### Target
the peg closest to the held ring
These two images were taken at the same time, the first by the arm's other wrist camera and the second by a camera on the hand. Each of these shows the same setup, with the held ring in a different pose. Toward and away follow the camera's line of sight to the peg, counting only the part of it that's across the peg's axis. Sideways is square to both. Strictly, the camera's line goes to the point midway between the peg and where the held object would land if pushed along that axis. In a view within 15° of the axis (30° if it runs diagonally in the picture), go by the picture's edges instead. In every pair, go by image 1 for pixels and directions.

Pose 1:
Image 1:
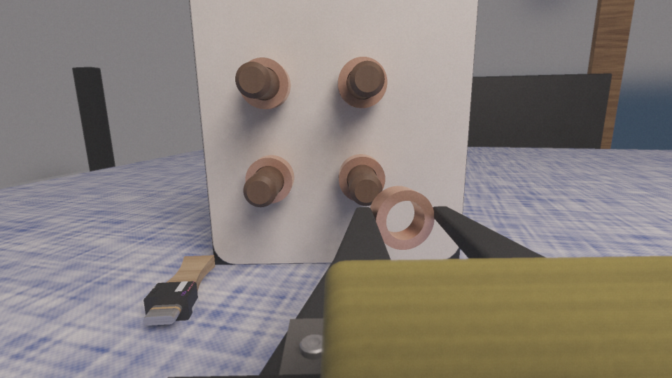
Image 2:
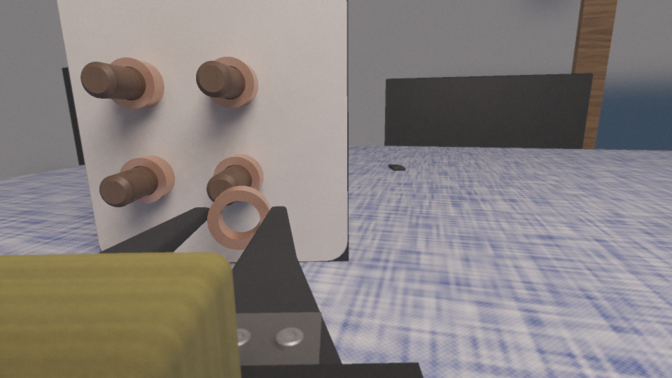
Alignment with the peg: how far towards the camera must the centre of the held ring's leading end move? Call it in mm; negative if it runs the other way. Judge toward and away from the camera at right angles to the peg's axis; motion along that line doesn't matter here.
11.1

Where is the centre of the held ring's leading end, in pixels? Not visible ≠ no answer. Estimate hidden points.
(396, 213)

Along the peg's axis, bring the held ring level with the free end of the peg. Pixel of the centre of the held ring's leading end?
(391, 206)

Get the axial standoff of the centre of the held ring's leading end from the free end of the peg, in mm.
11.7 mm

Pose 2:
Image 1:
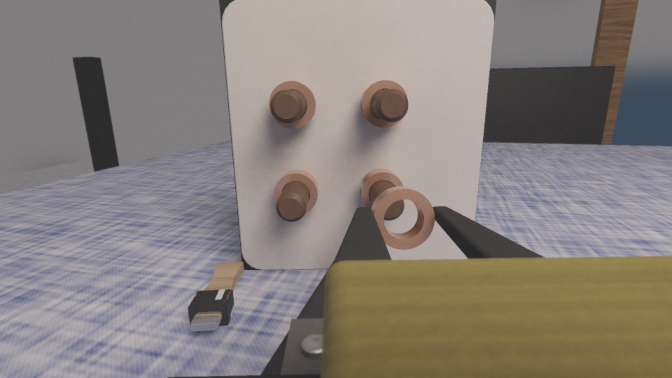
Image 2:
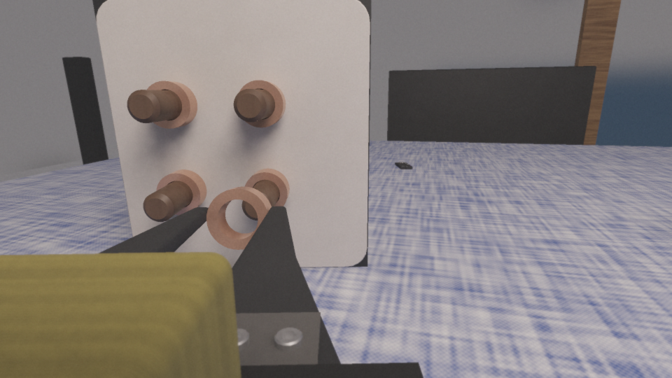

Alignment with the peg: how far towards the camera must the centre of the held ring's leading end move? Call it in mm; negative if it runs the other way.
-3.6

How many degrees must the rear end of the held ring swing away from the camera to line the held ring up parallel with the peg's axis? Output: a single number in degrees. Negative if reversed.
8

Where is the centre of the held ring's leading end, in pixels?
(398, 215)

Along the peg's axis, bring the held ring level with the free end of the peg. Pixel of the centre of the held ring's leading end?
(390, 199)

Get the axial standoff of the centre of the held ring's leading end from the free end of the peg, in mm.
22.5 mm

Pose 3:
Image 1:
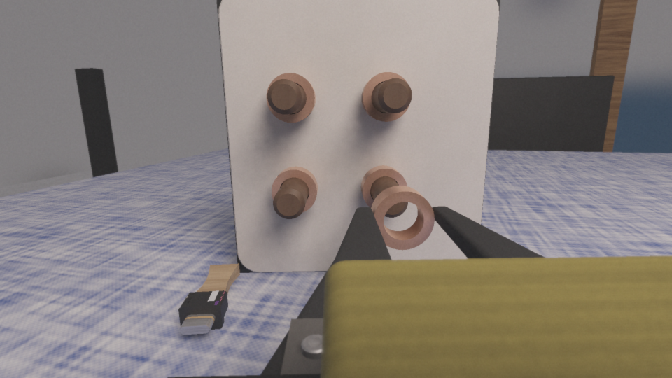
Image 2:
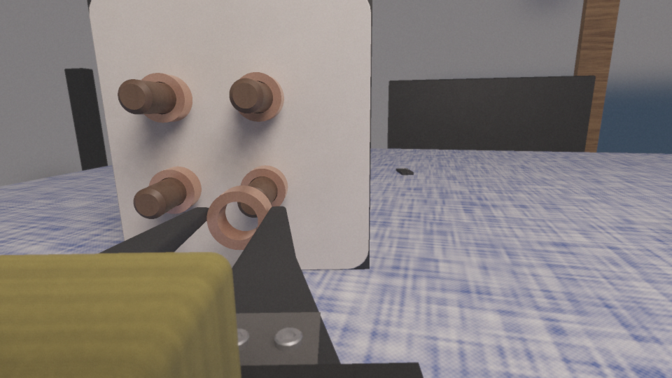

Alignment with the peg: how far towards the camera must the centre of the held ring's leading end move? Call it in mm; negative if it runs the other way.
0.0

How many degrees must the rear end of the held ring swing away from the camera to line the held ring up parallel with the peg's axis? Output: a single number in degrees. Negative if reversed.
0

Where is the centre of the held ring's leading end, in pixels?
(398, 213)

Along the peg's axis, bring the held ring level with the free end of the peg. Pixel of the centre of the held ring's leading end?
(393, 203)

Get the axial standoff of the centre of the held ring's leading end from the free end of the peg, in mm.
14.7 mm

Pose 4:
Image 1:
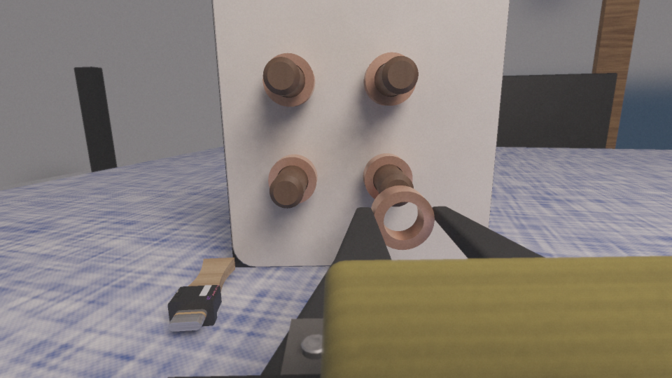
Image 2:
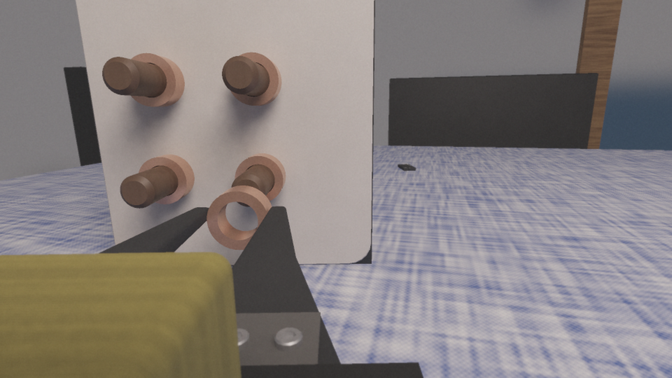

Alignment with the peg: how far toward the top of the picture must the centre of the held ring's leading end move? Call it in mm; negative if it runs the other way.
7.7

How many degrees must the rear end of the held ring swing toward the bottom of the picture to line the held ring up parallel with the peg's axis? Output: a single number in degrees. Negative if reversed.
0

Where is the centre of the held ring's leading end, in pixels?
(398, 213)

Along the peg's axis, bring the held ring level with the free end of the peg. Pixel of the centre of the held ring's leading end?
(396, 209)

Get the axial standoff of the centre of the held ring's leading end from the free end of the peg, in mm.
5.8 mm

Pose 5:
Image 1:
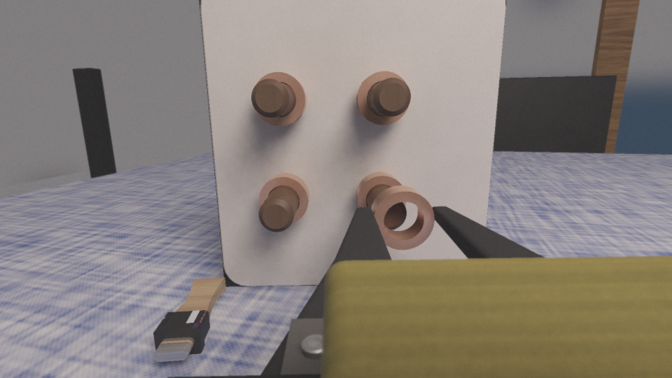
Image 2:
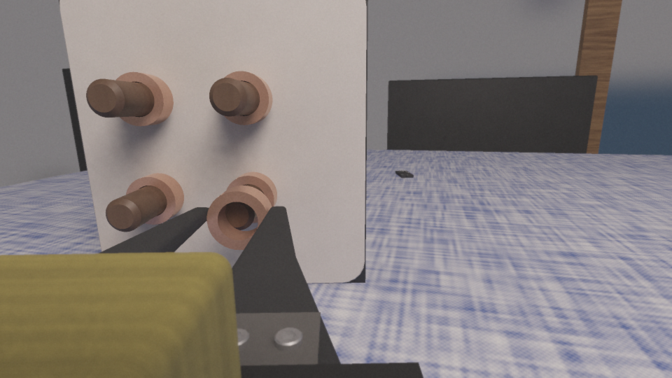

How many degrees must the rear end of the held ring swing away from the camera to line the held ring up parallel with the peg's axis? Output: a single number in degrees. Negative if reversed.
0

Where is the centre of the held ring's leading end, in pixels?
(398, 213)

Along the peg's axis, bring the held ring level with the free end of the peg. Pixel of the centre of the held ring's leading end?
(398, 213)

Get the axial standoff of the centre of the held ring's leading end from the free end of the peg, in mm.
0.2 mm
